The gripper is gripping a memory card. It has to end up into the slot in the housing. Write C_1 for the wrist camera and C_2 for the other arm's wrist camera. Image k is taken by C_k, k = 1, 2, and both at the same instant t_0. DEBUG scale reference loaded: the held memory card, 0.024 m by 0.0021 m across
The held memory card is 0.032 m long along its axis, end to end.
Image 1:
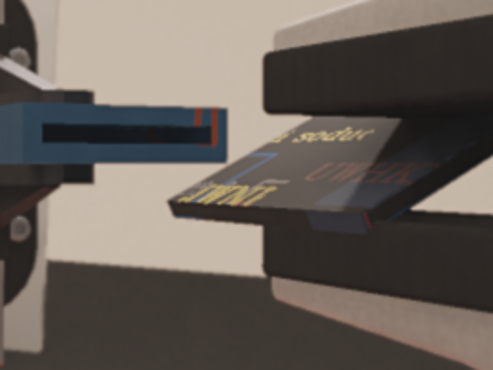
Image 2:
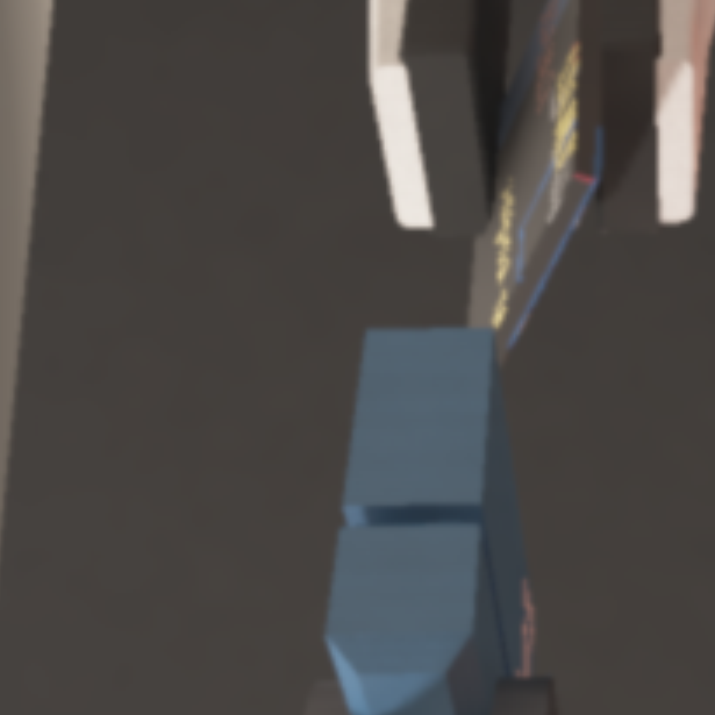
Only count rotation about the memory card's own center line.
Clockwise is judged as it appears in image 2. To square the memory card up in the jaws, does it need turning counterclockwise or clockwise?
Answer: counterclockwise
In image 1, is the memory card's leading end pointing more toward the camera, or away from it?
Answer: away
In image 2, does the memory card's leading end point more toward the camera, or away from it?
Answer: toward
